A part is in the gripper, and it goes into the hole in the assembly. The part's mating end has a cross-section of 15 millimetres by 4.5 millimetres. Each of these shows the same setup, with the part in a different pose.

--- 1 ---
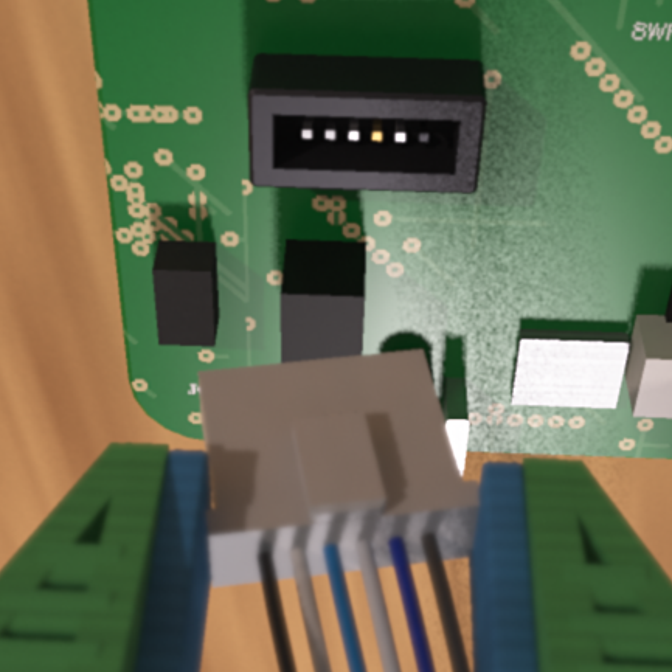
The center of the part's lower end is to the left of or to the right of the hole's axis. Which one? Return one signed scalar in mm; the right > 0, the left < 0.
-3.2
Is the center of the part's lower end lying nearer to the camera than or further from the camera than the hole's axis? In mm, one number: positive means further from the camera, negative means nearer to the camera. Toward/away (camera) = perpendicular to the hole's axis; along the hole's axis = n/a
-0.5
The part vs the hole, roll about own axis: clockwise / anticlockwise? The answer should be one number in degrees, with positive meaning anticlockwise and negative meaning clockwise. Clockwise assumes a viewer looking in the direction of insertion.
0
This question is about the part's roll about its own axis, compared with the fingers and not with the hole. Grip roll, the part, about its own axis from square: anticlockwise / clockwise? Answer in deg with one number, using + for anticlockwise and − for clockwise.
0
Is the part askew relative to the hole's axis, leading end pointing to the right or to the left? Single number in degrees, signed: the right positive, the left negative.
-12
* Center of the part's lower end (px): [310, 381]

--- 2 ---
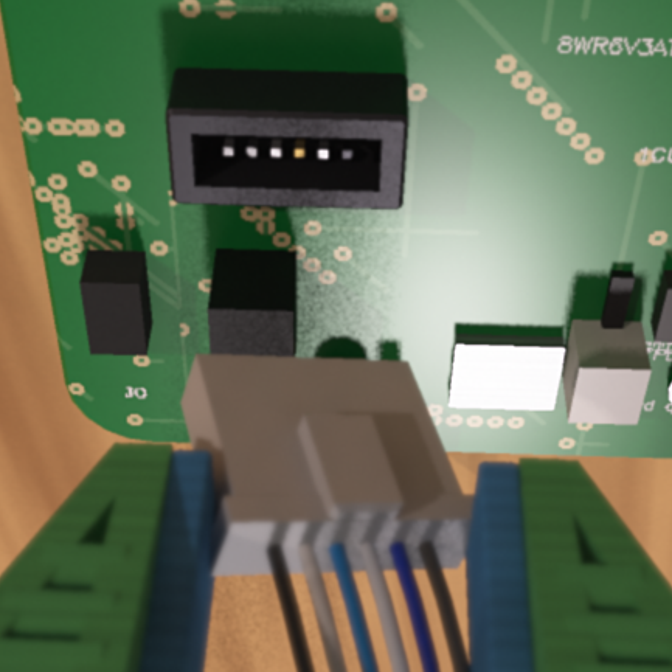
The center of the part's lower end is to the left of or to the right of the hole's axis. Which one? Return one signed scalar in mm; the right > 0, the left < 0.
1.8
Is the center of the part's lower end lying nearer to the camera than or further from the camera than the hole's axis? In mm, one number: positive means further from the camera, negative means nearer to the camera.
-3.1
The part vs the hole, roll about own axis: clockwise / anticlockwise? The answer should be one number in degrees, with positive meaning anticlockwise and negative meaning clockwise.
-16
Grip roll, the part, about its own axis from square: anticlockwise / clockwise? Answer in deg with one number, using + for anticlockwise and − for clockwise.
-17
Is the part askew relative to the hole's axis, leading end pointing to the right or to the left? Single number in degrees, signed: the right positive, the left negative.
-17
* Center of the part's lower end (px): [295, 378]

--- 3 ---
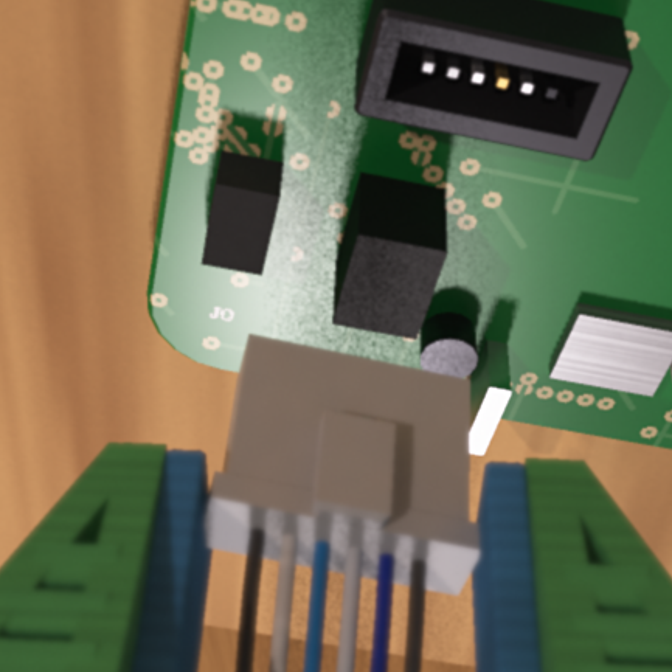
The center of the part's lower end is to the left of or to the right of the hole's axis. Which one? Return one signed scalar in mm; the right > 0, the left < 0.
-10.3
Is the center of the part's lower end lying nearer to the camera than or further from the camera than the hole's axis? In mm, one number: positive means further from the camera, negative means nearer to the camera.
4.5
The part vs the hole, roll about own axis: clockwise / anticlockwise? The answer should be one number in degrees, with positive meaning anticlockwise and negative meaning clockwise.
-1
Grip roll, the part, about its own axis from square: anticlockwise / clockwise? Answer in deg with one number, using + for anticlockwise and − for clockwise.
-12
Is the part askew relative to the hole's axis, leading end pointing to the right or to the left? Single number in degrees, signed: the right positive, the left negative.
2
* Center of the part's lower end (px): [352, 376]

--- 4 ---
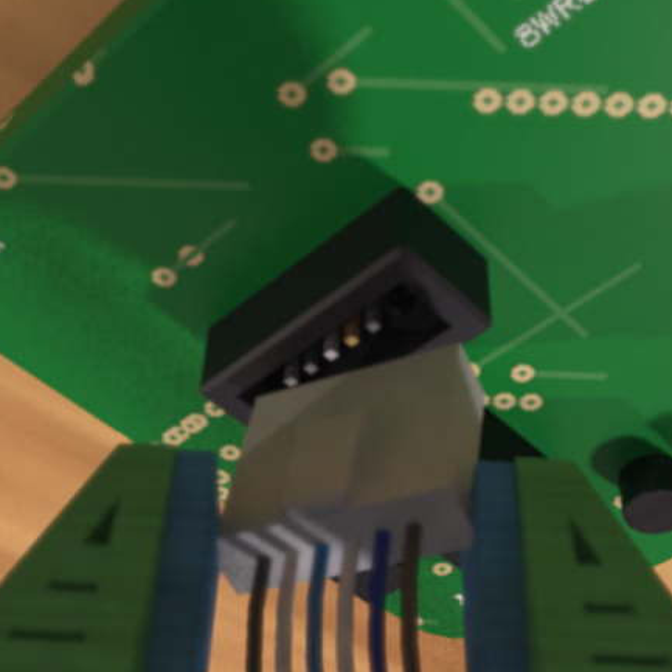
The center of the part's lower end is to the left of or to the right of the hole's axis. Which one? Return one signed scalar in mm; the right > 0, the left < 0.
2.0
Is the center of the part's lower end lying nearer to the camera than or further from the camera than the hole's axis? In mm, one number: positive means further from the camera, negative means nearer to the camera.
0.1
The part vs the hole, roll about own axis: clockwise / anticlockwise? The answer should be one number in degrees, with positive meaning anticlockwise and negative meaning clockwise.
-18
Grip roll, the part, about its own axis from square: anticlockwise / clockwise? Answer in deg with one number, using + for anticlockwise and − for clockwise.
26
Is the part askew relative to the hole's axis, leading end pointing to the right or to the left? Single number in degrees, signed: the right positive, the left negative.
7
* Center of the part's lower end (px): [369, 393]

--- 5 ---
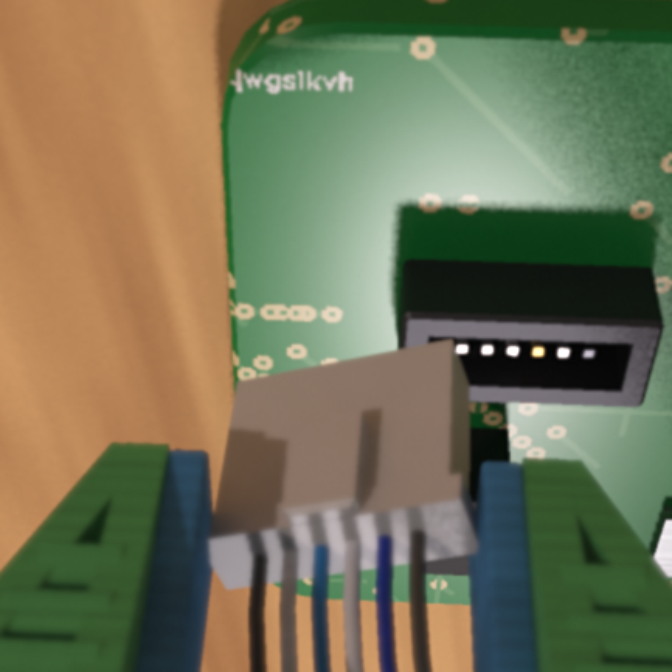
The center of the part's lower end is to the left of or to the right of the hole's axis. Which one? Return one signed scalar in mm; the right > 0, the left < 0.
-12.6
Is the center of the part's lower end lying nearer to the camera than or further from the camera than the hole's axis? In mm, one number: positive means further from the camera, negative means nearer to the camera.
-10.7
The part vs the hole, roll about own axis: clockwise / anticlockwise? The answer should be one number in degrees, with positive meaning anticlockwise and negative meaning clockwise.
20
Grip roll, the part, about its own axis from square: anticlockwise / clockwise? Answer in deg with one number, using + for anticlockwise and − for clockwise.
20
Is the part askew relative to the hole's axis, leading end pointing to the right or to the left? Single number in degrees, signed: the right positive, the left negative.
2
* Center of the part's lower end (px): [352, 381]

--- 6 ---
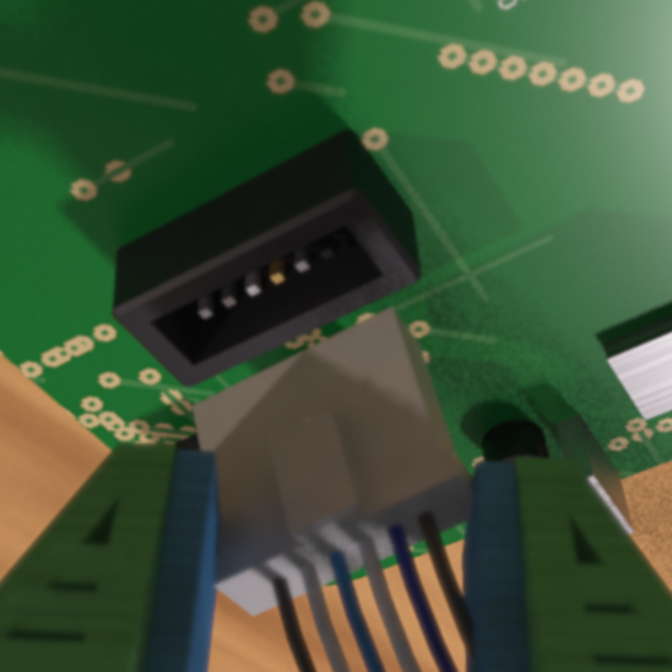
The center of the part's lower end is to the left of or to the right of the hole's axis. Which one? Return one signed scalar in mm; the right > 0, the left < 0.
2.4
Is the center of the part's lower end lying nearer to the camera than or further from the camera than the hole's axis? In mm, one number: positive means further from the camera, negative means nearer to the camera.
1.5
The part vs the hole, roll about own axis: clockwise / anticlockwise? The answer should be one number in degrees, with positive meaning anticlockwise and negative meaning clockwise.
-4
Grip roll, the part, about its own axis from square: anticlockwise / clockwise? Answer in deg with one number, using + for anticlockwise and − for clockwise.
27
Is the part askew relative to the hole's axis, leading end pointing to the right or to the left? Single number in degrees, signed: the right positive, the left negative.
-9
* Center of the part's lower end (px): [304, 371]

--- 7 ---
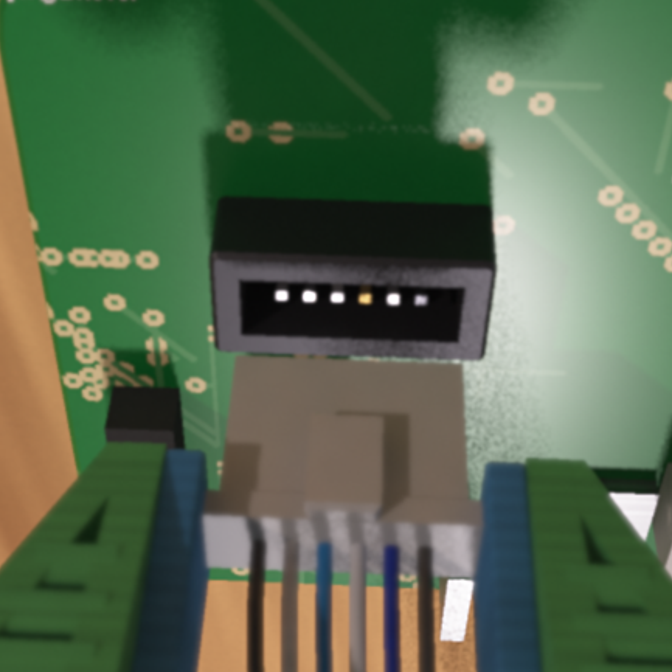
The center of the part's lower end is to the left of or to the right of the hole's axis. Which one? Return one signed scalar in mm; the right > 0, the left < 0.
0.0
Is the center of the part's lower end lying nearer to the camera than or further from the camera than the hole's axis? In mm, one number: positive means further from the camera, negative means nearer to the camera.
0.0
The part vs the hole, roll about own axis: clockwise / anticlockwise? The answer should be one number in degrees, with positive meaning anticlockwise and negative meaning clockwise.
0
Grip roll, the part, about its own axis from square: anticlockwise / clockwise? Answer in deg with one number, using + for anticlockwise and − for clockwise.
0
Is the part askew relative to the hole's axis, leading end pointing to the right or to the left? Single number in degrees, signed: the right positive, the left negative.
0
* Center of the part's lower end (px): [348, 380]

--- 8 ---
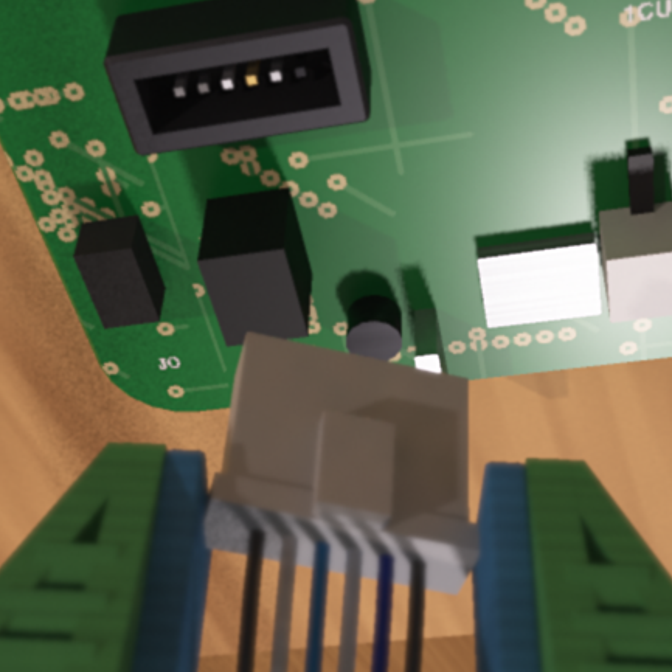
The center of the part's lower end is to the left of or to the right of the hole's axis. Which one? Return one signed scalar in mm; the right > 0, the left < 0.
10.0
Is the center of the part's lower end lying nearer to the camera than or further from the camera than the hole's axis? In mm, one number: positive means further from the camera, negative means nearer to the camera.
2.7
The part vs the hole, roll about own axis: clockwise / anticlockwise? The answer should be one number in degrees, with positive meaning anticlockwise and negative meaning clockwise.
-25
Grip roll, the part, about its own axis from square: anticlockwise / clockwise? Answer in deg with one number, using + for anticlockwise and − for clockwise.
-13
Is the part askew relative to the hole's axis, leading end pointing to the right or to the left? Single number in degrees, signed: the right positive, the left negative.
1
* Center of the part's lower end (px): [350, 374]
